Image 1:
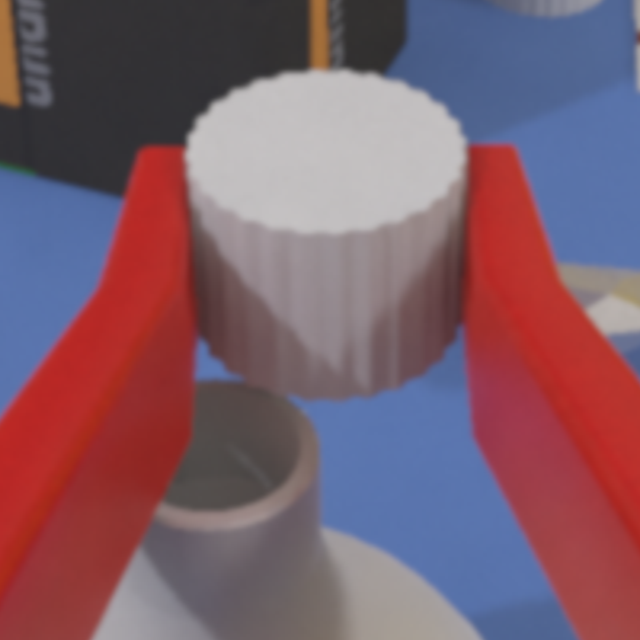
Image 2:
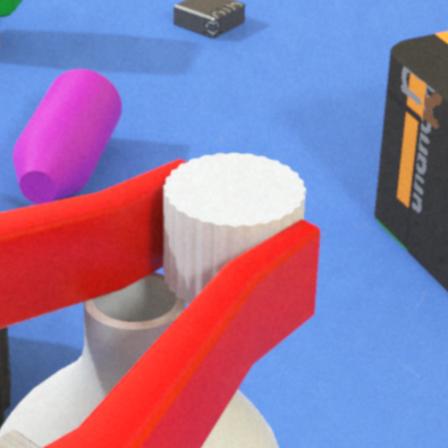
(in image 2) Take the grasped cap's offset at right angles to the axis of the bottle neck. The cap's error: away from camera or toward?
Away from the camera.

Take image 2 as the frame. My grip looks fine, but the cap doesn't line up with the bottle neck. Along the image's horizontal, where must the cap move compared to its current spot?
To the left of it.

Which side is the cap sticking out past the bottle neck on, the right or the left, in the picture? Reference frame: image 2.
right

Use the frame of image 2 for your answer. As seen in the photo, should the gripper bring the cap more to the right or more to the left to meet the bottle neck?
It should bring it more to the left.
